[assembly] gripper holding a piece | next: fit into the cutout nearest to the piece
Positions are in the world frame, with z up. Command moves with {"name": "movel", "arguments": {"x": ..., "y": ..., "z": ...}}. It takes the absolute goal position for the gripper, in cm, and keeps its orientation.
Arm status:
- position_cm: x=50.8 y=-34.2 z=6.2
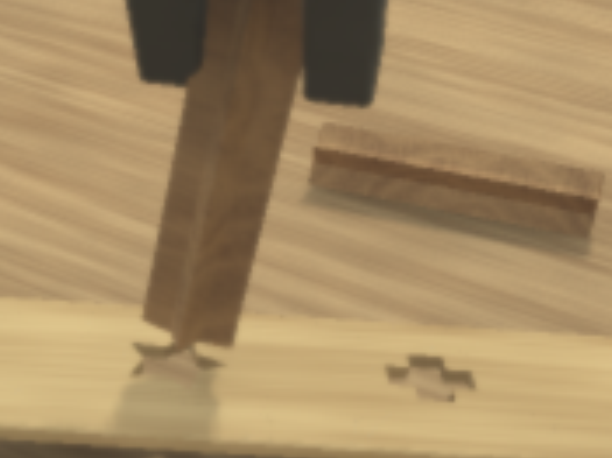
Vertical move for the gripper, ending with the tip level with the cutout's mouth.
{"name": "movel", "arguments": {"x": 50.8, "y": -34.2, "z": 5.5}}
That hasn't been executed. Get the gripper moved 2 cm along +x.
{"name": "movel", "arguments": {"x": 52.8, "y": -34.2, "z": 6.2}}
